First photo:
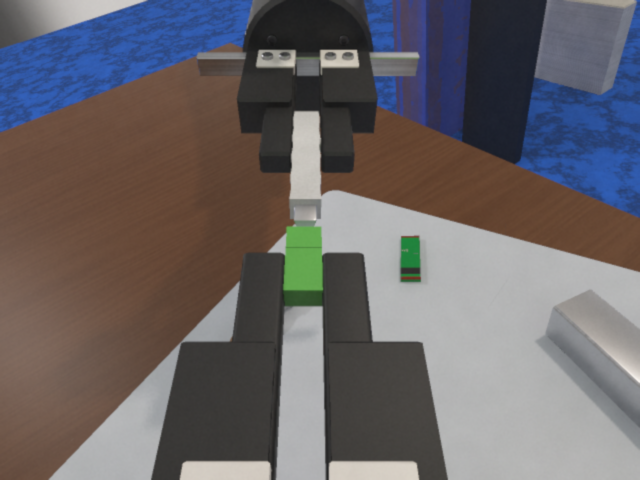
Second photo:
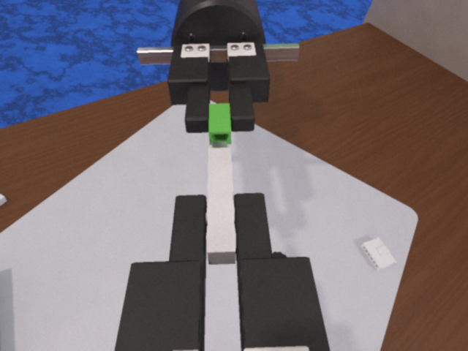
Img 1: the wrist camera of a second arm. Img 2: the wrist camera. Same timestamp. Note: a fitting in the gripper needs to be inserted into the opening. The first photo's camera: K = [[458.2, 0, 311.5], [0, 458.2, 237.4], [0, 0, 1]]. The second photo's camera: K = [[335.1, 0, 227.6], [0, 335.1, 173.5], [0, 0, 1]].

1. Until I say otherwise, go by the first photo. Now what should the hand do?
It's lined up and straight, so push it straight in.
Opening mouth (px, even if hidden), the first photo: (304, 235)
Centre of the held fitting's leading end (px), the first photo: (305, 225)
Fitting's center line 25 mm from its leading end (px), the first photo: (305, 175)
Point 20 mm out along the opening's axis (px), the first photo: (304, 192)
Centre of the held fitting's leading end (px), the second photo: (219, 144)
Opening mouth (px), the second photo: (220, 138)
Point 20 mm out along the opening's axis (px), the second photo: (220, 167)
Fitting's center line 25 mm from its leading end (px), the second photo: (220, 183)
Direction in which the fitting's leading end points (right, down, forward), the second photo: [-0.03, -0.71, 0.70]
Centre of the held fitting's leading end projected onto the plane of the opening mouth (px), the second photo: (219, 138)
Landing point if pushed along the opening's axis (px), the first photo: (305, 235)
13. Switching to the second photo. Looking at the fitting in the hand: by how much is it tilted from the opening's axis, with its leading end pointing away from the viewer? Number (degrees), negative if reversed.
0
